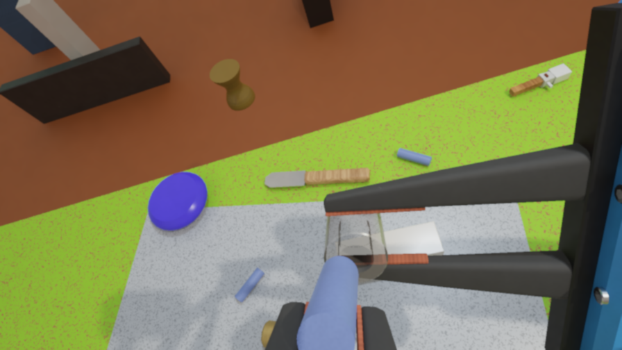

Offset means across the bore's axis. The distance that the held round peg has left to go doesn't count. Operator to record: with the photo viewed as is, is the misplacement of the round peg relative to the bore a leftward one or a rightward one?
Leftward
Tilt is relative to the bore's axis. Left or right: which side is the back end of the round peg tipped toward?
Left
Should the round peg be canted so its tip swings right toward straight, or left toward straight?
Left
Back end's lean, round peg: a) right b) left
b
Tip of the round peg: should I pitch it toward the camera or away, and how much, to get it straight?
Toward, 23°
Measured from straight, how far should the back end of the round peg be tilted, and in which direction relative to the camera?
23°, away from the camera
